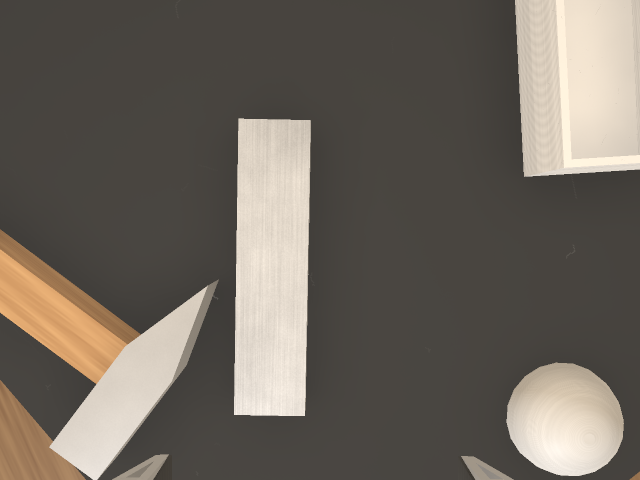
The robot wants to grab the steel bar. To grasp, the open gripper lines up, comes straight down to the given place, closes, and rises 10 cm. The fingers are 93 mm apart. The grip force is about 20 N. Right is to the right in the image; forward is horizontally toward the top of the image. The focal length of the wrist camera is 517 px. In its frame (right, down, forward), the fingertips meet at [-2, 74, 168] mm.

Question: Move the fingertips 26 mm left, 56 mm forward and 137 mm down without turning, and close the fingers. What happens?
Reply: It's held firmly, and lifts cleanly.

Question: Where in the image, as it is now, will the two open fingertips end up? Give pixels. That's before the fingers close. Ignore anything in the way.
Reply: [192, 263] and [350, 264]

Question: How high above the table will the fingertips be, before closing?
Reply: 10 mm

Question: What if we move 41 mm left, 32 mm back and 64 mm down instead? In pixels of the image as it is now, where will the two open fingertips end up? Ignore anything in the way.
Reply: [121, 471] and [327, 472]

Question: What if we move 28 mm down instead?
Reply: [192, 433] and [437, 434]

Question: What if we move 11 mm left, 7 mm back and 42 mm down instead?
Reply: [173, 435] and [402, 436]

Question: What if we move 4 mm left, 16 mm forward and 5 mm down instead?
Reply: [163, 412] and [441, 414]

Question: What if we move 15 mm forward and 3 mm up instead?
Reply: [168, 426] and [460, 427]

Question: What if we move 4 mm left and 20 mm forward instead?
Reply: [160, 406] and [447, 408]
